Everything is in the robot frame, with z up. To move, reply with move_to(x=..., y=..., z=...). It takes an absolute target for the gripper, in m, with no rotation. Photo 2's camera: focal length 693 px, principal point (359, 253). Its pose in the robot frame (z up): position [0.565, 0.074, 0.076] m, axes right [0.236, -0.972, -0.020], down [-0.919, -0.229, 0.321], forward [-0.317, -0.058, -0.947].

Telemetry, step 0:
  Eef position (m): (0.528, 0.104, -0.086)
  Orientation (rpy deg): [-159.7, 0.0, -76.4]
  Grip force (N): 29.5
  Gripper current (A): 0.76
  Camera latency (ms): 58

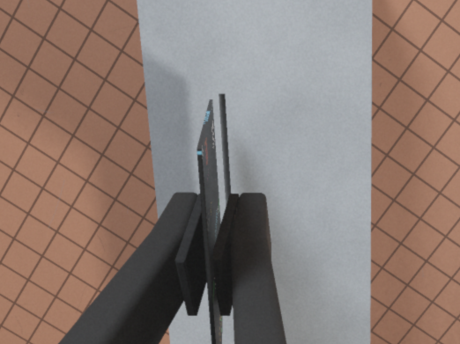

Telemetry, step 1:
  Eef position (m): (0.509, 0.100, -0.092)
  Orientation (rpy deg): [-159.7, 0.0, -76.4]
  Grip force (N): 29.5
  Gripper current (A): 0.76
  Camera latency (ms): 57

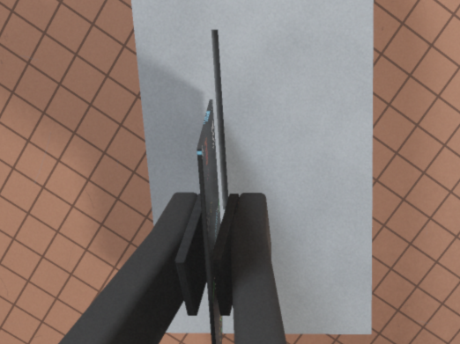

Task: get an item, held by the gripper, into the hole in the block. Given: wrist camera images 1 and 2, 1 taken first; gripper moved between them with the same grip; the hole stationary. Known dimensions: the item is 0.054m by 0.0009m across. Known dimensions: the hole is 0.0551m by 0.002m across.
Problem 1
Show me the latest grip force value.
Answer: 29.5 N
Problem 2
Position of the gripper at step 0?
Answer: (0.528, 0.104, -0.086)
